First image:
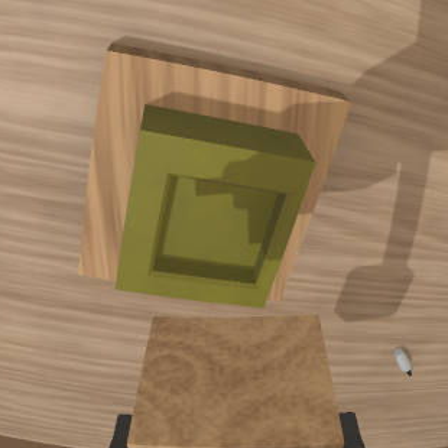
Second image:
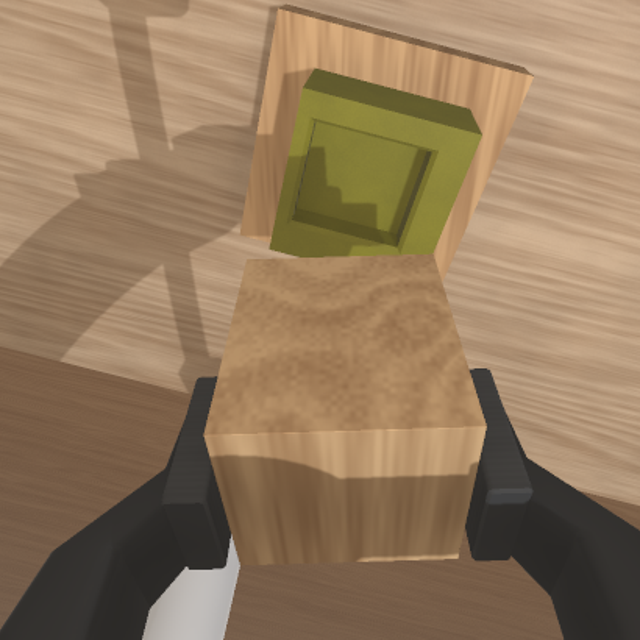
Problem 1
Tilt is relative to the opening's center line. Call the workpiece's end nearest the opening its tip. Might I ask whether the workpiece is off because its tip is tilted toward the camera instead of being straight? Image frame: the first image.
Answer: No
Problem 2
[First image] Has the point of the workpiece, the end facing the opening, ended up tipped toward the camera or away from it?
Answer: Away from it
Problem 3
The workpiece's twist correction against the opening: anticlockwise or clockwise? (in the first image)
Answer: The twist correction is clockwise.
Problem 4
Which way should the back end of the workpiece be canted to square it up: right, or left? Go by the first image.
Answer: It should be canted right.
